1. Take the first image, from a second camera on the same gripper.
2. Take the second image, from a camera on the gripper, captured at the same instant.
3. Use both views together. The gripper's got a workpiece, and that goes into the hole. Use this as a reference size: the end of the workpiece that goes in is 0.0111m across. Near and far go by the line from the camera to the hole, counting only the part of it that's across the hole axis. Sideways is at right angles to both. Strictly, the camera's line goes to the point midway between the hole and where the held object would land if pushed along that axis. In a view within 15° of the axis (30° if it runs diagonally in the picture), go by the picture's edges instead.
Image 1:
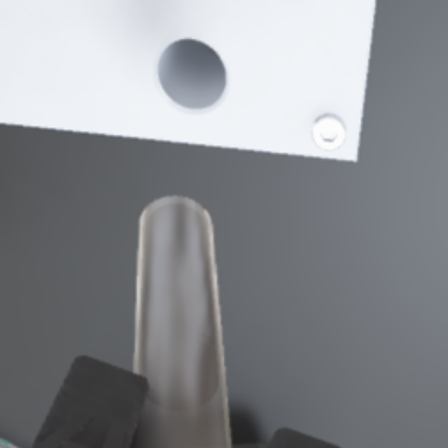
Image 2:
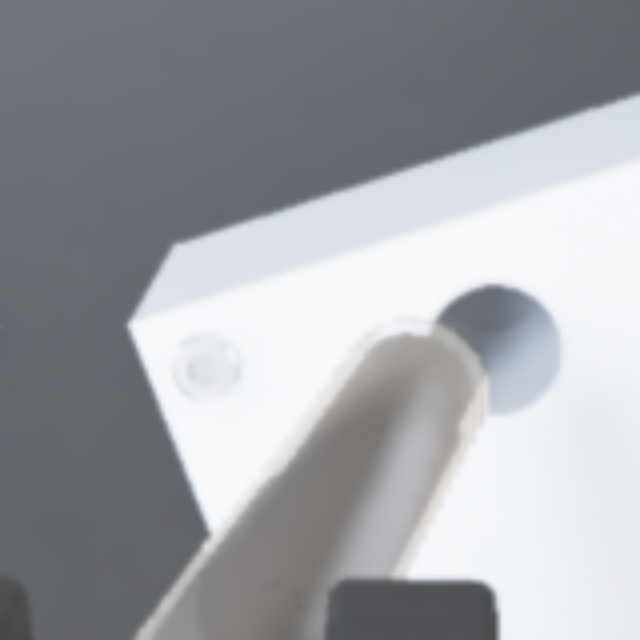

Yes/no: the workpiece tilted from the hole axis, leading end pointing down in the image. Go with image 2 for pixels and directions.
no
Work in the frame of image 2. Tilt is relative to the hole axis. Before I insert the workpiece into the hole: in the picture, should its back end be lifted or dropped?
Lifted
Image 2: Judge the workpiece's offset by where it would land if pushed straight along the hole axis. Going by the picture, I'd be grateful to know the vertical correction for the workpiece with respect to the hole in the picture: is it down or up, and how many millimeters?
Down, 7.8 mm
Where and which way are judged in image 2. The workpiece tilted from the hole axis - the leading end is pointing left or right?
right
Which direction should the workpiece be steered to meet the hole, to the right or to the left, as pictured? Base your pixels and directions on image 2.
It should be steered to the right.
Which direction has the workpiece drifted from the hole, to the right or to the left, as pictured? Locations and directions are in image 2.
It has drifted to the left.
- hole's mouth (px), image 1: (191, 76)
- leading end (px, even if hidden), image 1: (175, 225)
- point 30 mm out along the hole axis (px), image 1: (156, 148)
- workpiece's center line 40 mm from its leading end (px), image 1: (180, 395)
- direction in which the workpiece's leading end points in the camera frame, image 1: [-0.13, -0.68, 0.72]
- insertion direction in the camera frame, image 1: [0.07, -0.66, 0.75]
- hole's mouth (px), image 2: (494, 353)
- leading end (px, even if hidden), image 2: (416, 387)
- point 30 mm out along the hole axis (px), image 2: (502, 462)
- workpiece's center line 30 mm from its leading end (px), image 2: (310, 560)
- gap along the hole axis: 35.9 mm
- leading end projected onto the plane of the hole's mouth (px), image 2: (423, 268)
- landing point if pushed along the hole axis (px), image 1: (212, 130)
